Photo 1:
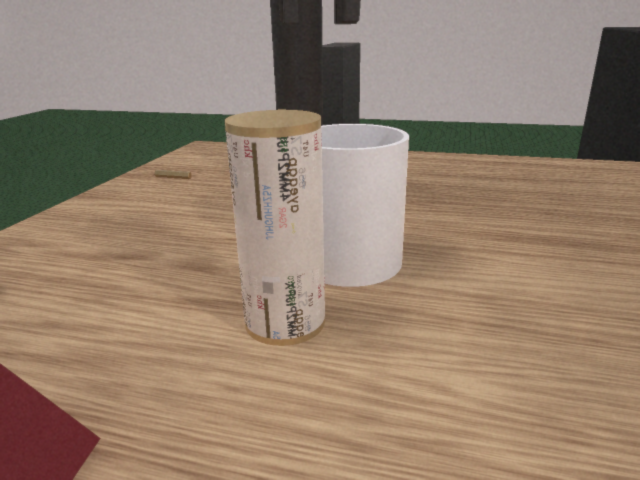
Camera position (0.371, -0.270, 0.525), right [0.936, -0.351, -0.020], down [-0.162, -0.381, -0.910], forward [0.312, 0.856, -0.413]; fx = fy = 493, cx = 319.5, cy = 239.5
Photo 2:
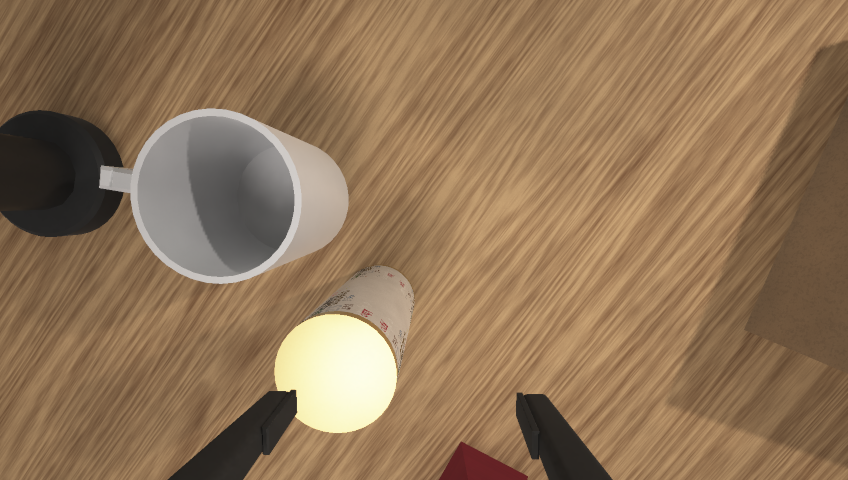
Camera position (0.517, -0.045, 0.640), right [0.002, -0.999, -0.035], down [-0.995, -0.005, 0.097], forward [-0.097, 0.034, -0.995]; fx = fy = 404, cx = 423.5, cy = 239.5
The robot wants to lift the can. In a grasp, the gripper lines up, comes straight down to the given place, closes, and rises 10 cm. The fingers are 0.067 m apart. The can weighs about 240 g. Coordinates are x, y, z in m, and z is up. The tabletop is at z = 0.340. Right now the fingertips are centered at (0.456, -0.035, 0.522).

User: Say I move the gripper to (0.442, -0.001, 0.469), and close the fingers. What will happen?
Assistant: It's held firmly, and lifts cleanly.

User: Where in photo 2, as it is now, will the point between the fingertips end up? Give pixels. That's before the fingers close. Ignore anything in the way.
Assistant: (336, 371)

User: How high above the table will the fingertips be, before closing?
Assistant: 0.129 m
